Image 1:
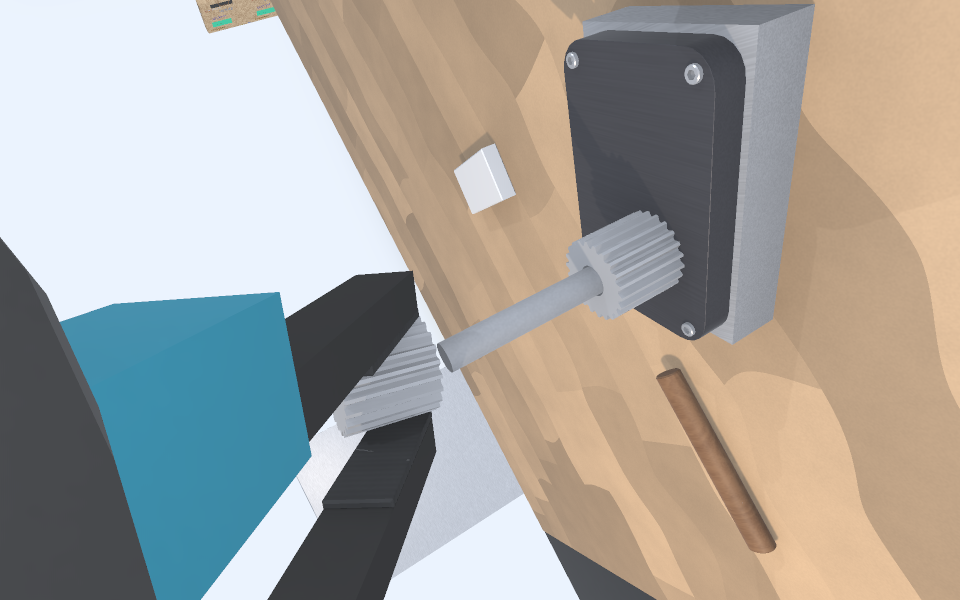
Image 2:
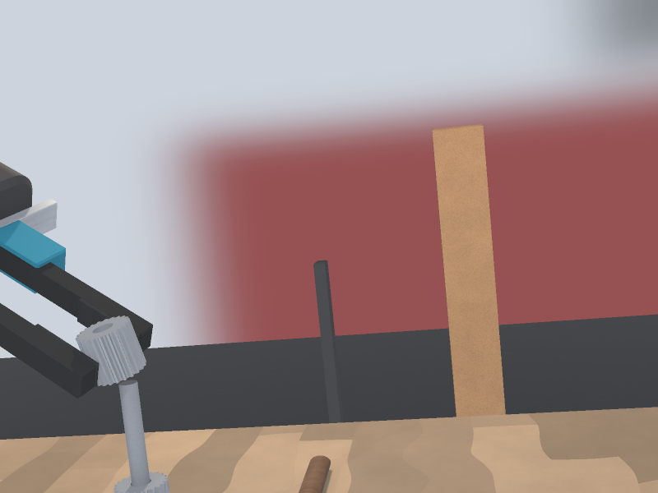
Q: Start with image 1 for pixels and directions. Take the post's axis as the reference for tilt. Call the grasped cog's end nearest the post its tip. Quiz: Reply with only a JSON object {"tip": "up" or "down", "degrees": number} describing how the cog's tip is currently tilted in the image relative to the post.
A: {"tip": "down", "degrees": 12}

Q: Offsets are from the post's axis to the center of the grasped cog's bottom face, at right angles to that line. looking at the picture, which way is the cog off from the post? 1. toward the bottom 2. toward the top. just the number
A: 2

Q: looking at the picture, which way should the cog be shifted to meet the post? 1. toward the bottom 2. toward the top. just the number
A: 1

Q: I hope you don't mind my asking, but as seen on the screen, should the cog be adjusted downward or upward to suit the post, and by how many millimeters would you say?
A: Downward, 2 mm

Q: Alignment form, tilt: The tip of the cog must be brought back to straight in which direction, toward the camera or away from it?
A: The tip must be brought back 9° toward the camera.

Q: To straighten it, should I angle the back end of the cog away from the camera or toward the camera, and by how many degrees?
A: Away from the camera, 9 degrees

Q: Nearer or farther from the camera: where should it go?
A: farther

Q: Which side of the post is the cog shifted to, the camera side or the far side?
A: The camera side, 2 mm.

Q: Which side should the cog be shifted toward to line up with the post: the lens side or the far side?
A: the far side
